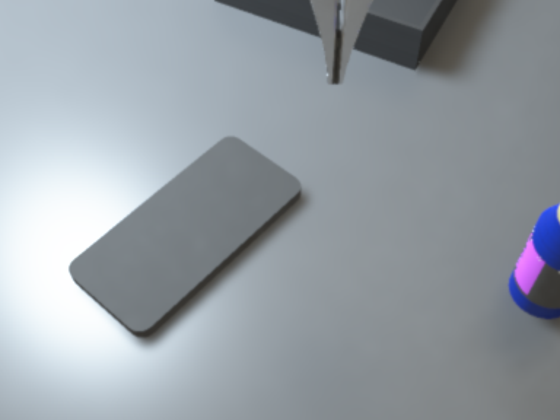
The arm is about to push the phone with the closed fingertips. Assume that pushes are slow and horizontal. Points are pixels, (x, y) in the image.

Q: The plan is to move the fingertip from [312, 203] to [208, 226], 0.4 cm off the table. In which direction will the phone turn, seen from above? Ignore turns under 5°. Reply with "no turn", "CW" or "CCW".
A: CCW
